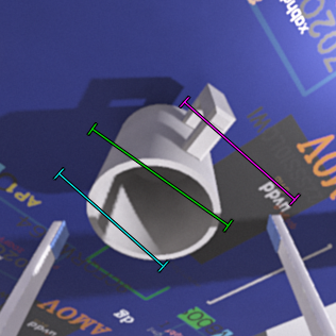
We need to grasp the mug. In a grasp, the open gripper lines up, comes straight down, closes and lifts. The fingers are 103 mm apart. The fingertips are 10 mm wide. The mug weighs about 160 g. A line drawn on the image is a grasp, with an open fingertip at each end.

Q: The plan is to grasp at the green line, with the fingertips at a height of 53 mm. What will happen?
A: It's held firmly, and lifts cleanly.
